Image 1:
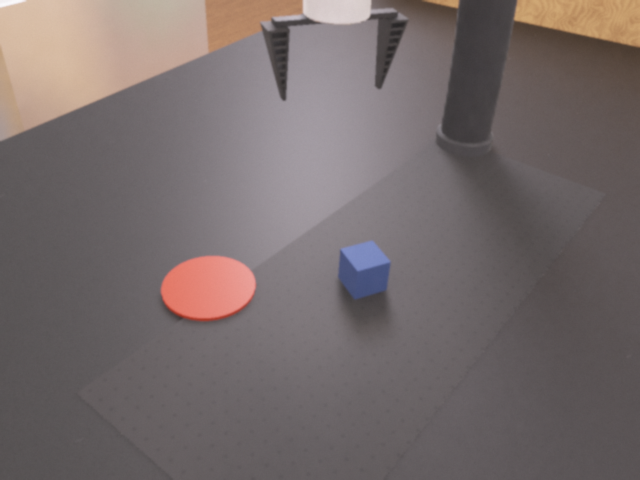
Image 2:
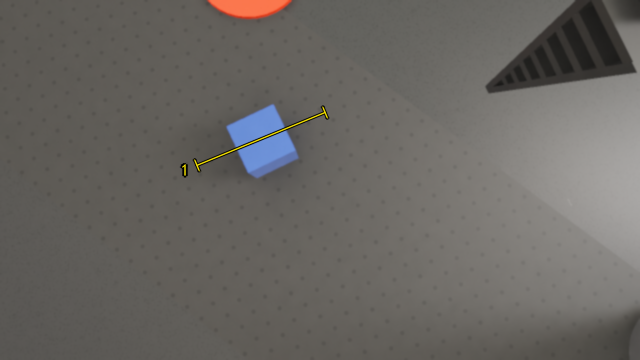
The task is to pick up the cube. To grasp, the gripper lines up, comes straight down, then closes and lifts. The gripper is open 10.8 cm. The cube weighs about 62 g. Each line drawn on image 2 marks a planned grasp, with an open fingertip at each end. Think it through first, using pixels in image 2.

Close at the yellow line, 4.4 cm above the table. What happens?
Open fingertips: [196, 165] and [325, 112]
Way in: clear.
Between the pads: nothing. They close 0.3 cm short of it.
Answer: The fingers miss it, and close on air.
